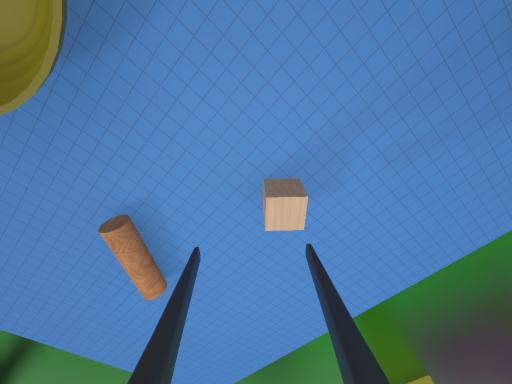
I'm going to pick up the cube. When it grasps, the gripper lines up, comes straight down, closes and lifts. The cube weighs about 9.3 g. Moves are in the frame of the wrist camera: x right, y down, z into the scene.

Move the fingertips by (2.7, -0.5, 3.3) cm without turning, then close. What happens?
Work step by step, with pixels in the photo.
Open fingertips: (249, 231) and (332, 229)
Their height above the table: 1.3 cm
Way in: clear.
Between the pads: nothing. They close 0.5 cm to the side of it.
Answer: The fingers miss it, and close on air.

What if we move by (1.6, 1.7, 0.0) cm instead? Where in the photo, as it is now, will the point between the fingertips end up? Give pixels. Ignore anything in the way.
(280, 280)
